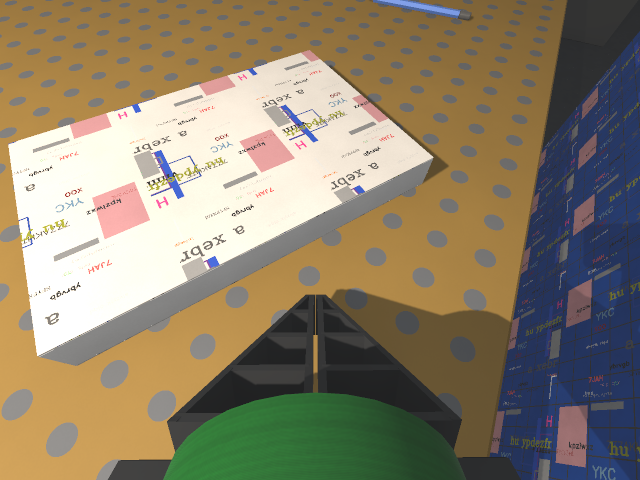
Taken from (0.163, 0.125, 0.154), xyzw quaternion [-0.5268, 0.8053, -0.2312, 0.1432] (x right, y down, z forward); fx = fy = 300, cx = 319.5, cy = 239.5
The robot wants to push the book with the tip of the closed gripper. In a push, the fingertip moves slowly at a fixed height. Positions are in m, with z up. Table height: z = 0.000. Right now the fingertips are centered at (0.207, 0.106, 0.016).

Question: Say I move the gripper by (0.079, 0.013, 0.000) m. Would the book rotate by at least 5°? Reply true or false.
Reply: false

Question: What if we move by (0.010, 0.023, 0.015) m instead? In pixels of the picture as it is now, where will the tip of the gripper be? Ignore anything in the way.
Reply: (257, 291)

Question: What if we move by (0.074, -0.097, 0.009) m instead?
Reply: (409, 139)

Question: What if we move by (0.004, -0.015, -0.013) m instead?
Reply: (338, 295)
